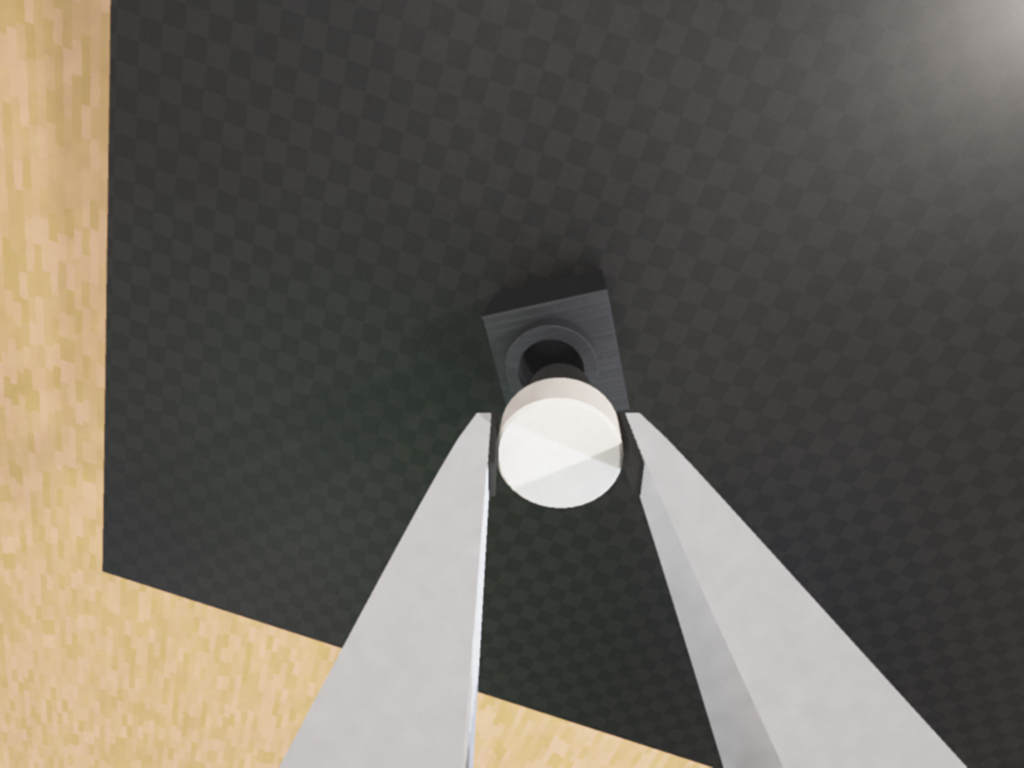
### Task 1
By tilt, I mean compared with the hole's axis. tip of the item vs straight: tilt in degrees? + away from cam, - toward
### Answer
-2°
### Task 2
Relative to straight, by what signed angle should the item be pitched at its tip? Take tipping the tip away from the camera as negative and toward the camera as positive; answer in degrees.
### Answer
-2°
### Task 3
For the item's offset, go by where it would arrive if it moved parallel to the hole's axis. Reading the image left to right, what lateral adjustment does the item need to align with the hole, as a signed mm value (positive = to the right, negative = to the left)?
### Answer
-4.2 mm
